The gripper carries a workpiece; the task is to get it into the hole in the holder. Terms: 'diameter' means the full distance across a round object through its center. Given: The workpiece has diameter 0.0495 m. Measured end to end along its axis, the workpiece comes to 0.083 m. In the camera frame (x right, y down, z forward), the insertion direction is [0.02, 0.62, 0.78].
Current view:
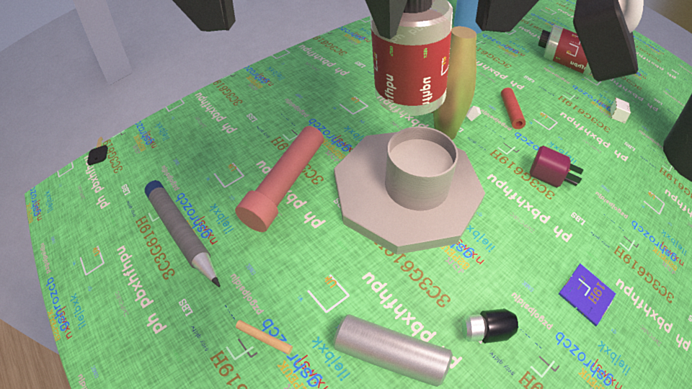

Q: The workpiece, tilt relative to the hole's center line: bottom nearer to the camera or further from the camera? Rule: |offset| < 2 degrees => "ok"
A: Further
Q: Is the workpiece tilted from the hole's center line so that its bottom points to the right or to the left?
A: Right
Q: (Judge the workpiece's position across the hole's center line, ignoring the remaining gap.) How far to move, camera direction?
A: 10.5 mm toward the camera.
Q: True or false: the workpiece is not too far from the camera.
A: False
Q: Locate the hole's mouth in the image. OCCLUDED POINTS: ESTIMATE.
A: (423, 150)
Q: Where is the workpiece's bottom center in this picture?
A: (410, 94)
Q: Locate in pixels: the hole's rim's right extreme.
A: (456, 155)
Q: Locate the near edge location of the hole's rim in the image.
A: (420, 174)
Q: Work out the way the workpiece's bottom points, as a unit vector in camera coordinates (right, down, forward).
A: [0.10, 0.59, 0.80]
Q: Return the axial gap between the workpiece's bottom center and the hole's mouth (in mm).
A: 42.5
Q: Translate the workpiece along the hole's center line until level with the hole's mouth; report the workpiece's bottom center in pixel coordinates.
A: (405, 138)
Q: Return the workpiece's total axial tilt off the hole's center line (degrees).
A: 4.7
